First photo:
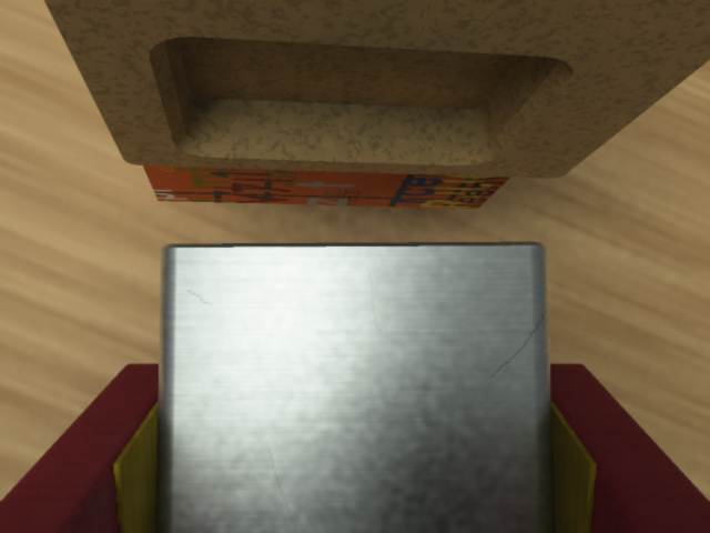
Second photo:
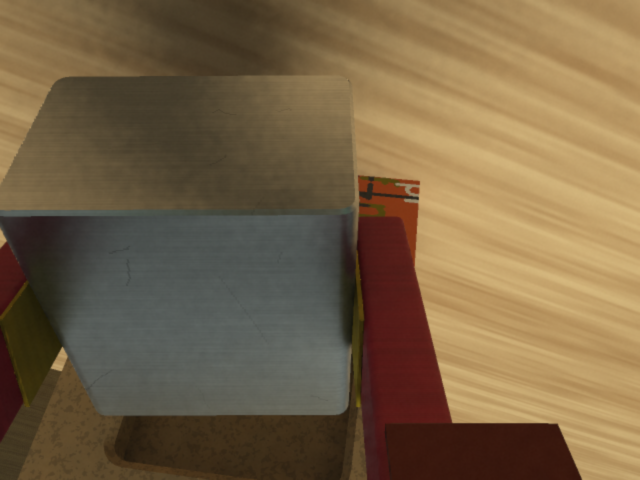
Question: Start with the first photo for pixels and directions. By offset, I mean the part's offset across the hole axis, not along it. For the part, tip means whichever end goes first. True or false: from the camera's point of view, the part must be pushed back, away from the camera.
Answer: False

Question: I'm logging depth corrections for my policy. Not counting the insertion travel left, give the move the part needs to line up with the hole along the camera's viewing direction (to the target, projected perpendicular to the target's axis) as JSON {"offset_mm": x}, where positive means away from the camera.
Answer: {"offset_mm": -2.3}

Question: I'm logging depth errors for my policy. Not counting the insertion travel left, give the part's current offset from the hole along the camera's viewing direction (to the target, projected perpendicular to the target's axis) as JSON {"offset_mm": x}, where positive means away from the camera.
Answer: {"offset_mm": 2.3}

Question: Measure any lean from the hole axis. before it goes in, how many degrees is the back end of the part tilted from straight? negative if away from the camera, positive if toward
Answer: -7.3°

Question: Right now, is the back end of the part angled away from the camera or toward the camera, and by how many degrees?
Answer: Away from the camera, 7.3 degrees
